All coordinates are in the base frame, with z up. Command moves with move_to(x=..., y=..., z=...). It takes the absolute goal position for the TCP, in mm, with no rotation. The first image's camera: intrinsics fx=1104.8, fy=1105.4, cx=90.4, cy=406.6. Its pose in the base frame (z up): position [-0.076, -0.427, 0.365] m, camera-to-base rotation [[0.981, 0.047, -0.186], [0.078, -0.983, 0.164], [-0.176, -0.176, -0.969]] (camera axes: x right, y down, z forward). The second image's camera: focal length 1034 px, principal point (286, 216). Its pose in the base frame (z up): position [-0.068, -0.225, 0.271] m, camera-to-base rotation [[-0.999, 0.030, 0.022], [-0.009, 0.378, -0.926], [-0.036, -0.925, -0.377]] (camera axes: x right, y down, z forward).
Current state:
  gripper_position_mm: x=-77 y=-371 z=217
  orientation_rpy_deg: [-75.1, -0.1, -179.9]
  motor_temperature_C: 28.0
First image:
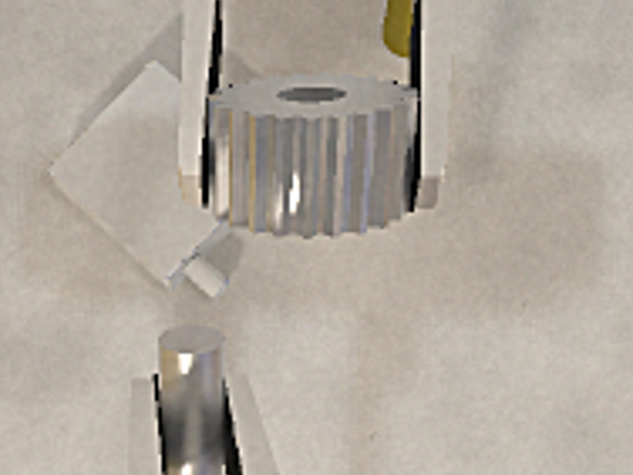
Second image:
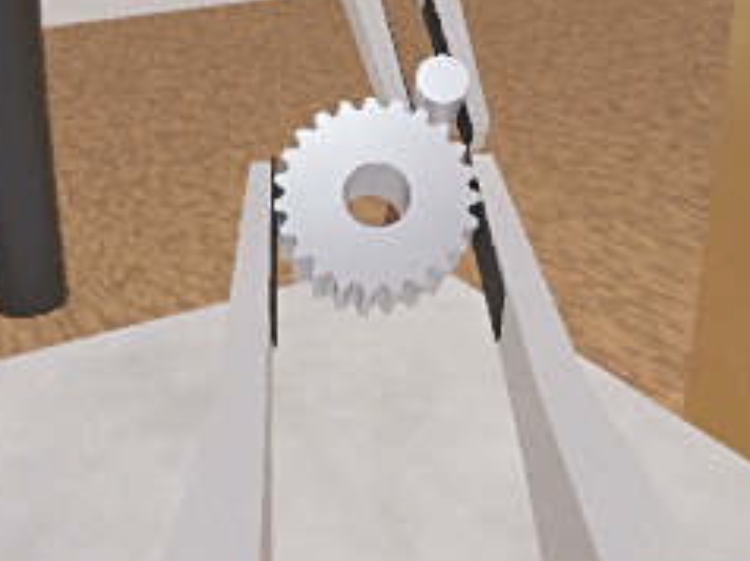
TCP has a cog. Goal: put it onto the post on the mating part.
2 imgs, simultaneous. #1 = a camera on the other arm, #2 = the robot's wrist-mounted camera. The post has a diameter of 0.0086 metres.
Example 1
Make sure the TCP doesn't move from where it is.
move_to(x=-77, y=-371, z=217)
